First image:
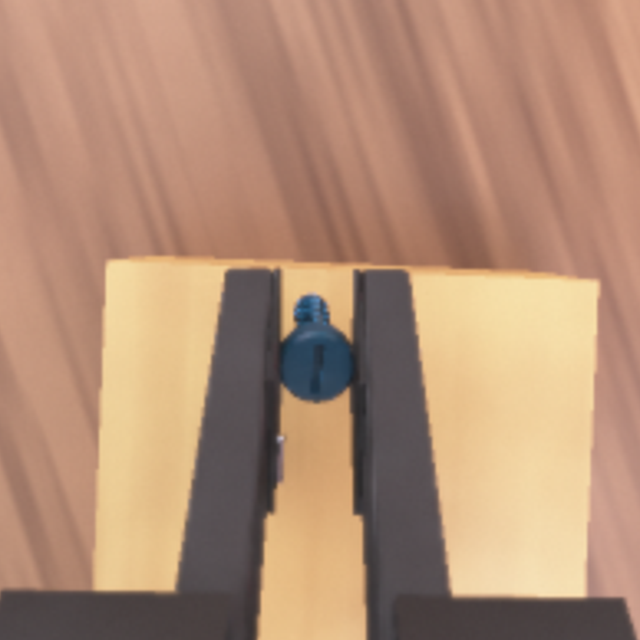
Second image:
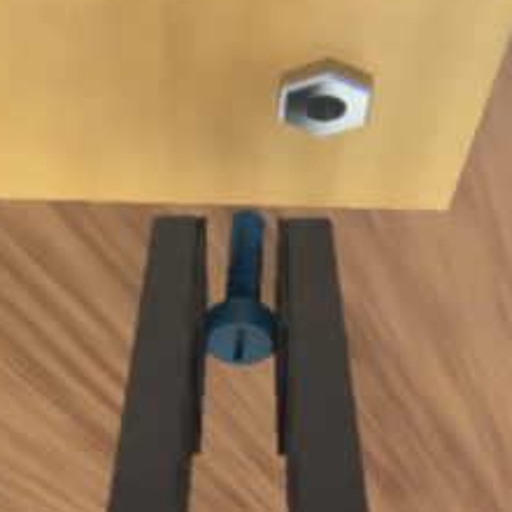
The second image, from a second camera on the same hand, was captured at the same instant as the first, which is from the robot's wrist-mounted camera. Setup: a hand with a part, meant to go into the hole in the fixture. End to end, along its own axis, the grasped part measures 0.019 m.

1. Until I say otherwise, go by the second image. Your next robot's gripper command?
Tilt the part's tail end 15 deg further from the camera, pivoting on its tip. Move the part 8.6 mm to the right and 17.6 mm nearer to the camera. Then push it straight in.
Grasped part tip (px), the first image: (311, 309)
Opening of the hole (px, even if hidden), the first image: (242, 460)
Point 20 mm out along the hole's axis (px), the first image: (228, 500)
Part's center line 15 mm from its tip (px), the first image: (315, 356)
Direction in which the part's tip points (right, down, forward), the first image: [-0.04, -0.26, 0.96]
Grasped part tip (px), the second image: (248, 221)
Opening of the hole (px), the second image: (325, 108)
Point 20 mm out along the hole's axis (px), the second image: (332, 279)
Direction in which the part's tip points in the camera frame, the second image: [0.05, -0.67, 0.74]
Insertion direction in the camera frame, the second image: [0.01, -0.84, 0.54]
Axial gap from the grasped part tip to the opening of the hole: 2.7 mm
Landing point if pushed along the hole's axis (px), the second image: (248, 201)
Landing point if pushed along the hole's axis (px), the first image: (311, 307)
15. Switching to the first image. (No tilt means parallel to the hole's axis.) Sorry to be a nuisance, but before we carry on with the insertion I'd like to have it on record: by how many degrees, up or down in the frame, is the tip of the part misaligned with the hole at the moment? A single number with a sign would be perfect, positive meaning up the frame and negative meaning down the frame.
+15°
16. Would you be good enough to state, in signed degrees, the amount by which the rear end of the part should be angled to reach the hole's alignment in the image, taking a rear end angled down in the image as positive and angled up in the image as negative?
-15°
